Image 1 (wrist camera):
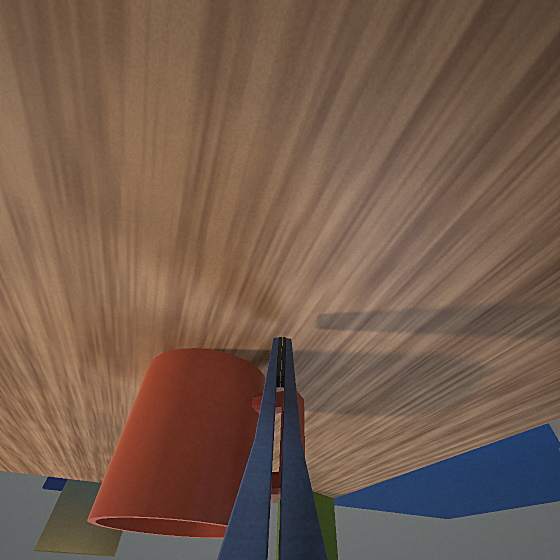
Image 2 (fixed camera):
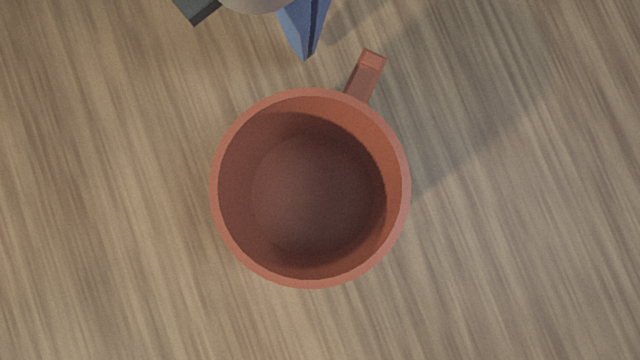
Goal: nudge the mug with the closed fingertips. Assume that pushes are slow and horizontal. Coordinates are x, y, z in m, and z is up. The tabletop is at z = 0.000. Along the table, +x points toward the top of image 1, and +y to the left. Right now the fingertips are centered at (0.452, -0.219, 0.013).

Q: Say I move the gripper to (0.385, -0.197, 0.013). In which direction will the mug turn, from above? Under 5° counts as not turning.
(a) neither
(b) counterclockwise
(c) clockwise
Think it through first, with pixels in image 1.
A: The push goes from (282, 343) to (247, 399).
In image 1, it goes mostly down.
The center of mass is at (204, 430). Projected to the push's height, it's at (211, 398).
The push's line passes right of the center of mass.
Pushing down, right of the center of mass, turns it clockwise.
Answer: c
